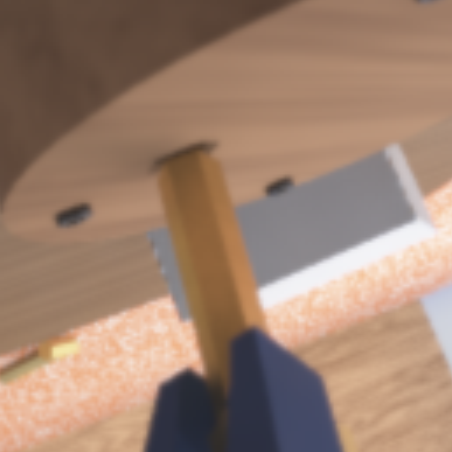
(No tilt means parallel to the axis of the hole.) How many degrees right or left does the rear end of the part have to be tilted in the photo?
5° right.

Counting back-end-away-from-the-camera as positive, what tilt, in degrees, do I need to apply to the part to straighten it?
21 degrees

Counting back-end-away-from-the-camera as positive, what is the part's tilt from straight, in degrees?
-21 degrees
